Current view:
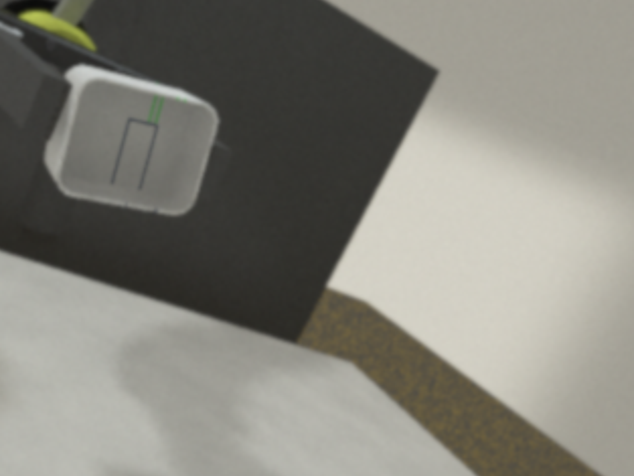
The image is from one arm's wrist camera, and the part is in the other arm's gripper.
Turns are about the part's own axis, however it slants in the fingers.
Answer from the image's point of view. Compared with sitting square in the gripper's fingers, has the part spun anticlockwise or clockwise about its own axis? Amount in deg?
Anticlockwise, 9°
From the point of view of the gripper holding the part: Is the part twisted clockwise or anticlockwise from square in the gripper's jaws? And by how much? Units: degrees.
Clockwise, 9°
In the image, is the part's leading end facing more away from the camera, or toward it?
Toward
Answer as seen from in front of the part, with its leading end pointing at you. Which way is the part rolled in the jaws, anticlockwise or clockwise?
Anticlockwise
